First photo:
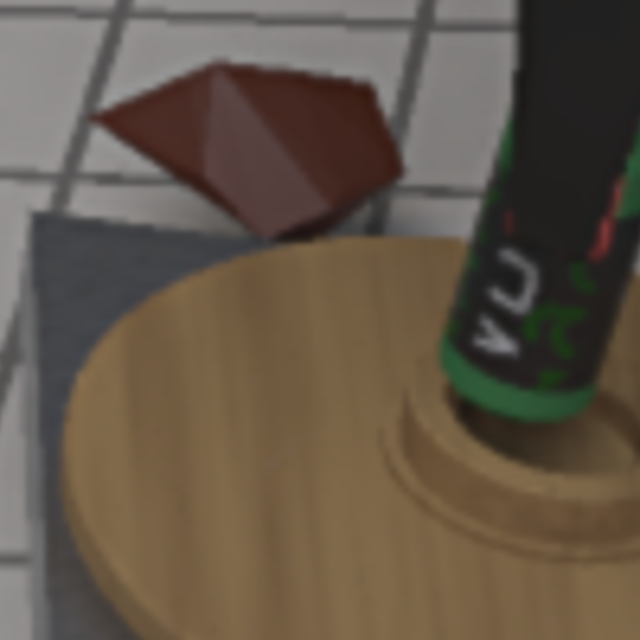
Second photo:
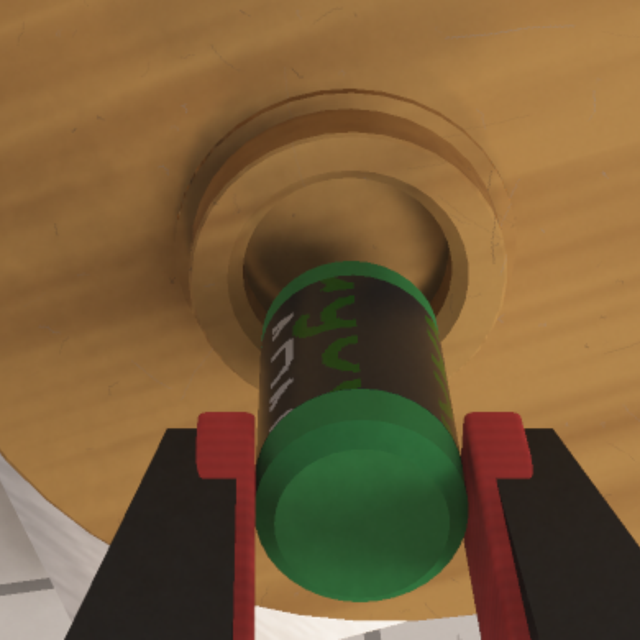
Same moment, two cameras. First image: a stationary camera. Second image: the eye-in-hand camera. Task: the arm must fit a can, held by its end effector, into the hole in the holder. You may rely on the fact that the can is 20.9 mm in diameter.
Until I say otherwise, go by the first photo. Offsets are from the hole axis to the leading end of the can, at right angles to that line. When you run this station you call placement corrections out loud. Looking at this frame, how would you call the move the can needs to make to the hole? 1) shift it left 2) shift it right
2

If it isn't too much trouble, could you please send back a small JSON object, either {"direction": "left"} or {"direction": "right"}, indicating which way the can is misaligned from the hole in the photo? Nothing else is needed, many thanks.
{"direction": "left"}

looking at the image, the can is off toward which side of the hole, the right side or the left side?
the left side

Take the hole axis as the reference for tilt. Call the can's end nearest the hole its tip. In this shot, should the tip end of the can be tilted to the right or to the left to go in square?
It should be tilted to the right.

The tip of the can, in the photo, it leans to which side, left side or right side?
left
